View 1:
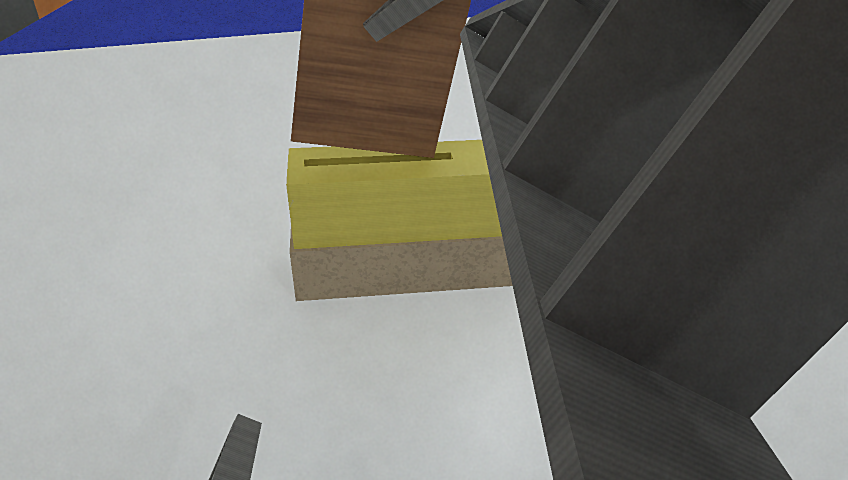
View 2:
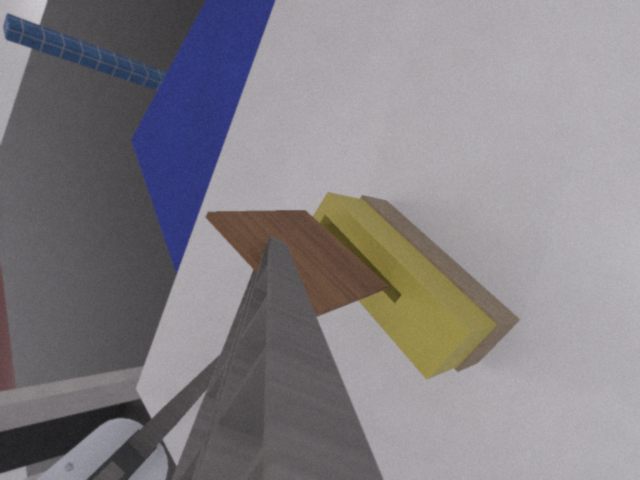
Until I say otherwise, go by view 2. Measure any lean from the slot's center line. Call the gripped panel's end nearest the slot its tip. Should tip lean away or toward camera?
toward

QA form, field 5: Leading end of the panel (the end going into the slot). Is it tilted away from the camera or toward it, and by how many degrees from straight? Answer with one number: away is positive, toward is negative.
8°

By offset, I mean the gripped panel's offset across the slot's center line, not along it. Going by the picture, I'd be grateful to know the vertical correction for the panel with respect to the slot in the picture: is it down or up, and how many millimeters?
Down, 3.0 mm

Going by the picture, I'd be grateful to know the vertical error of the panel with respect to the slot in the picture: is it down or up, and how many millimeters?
Up, 3.0 mm

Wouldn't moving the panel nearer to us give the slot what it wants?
Yes

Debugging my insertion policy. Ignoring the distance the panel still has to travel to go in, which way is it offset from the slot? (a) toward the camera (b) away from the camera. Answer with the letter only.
b

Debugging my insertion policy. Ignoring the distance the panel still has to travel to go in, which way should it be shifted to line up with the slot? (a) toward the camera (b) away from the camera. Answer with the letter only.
a

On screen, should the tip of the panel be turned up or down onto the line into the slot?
down

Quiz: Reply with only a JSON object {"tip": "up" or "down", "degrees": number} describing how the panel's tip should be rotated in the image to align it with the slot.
{"tip": "down", "degrees": 7}

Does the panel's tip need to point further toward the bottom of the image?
Yes
